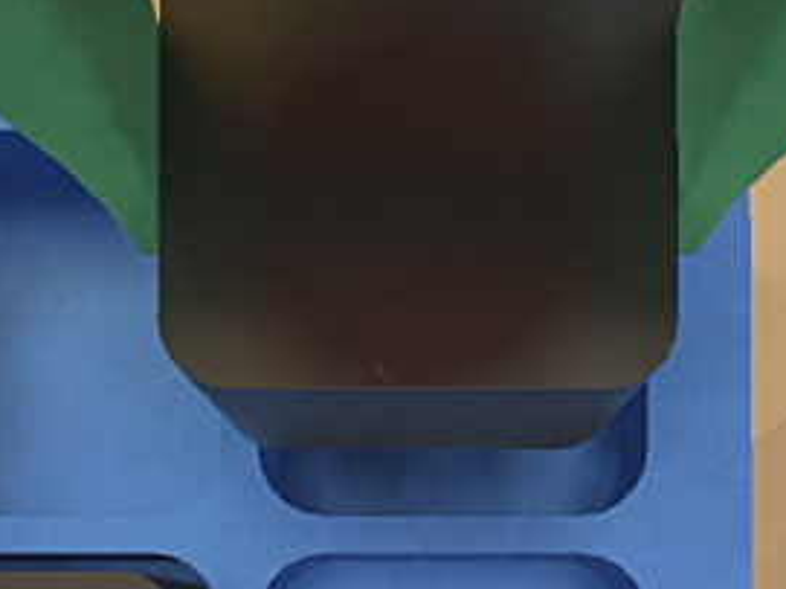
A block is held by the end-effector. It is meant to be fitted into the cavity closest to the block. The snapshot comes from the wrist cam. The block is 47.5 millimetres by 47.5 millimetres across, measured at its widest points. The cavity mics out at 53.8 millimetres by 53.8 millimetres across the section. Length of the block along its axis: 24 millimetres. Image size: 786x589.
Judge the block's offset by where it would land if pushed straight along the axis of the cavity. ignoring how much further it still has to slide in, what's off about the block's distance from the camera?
it's too far
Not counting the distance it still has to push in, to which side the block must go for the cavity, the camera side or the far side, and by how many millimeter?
To the camera side, 3.4 mm.
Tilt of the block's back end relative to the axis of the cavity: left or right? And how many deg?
0°
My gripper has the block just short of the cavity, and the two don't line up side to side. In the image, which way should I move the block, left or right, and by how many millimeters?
Right, 5.0 mm
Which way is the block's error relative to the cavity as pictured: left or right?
Left
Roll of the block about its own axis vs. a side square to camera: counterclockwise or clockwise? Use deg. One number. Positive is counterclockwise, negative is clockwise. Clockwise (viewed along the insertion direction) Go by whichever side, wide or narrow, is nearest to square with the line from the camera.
0
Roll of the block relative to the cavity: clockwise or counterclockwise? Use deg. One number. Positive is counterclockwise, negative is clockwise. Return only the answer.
0
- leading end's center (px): x=417, y=259
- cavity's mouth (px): x=452, y=322
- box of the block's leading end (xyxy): [226, 70, 609, 450]
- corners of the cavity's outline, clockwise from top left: x=258, y=129, x=646, y=129, x=648, y=516, x=257, y=516
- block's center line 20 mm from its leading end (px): x=418, y=157
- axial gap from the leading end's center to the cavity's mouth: 9.9 mm
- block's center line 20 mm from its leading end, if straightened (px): x=417, y=157
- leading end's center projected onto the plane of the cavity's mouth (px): x=417, y=295
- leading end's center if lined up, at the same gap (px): x=456, y=289
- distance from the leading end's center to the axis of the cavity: 6.1 mm
